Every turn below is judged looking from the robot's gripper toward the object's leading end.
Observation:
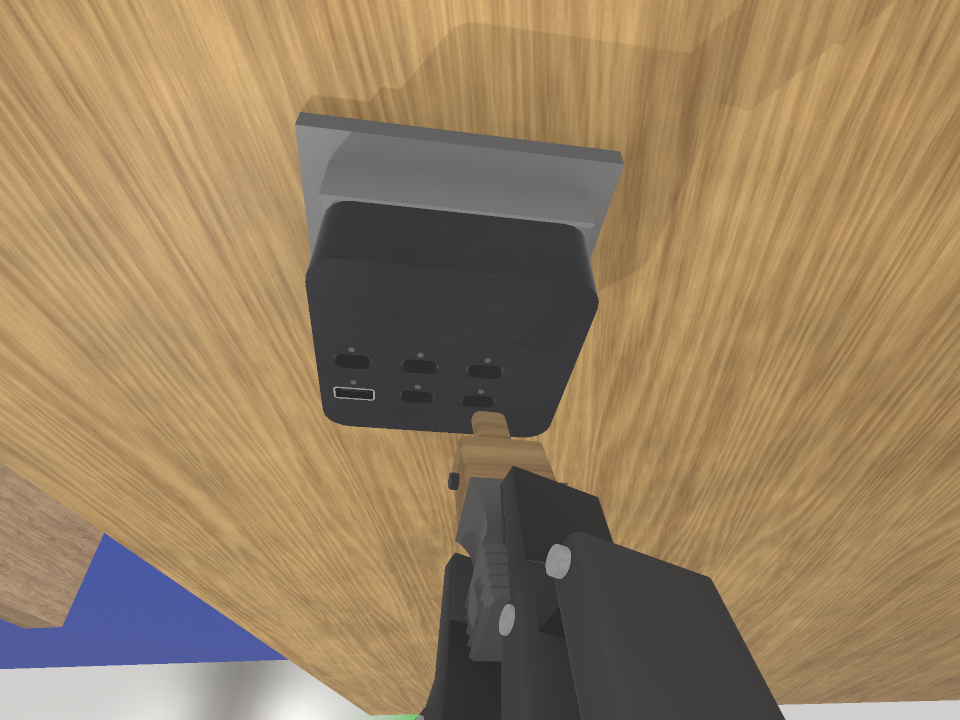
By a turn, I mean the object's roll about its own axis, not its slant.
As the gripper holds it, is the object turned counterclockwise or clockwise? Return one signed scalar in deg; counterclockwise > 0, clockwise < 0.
+14.5
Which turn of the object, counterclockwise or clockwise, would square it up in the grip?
Clockwise
